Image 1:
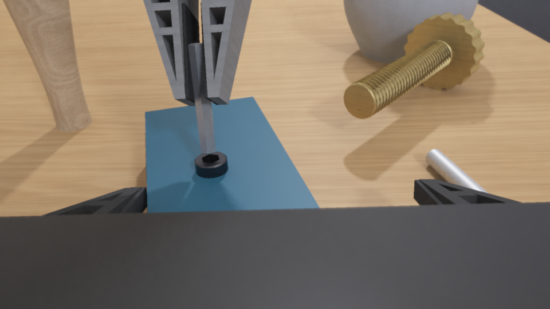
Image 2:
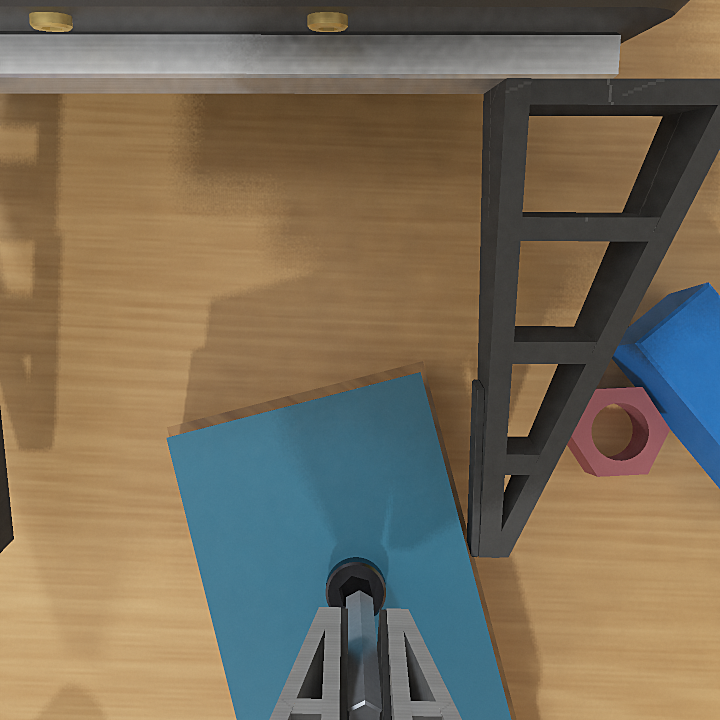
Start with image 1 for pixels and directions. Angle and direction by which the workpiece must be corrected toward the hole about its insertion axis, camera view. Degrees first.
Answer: 16° counterclockwise

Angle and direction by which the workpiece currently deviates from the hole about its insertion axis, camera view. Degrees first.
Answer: 16° clockwise

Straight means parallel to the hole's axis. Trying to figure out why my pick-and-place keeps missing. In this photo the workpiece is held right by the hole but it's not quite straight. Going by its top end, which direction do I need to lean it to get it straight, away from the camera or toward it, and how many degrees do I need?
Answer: Toward the camera, 9°

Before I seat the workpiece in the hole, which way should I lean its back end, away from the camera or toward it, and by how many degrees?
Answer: Toward the camera, by 9 degrees.

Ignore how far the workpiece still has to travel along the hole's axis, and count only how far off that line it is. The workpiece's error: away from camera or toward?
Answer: Away from the camera.
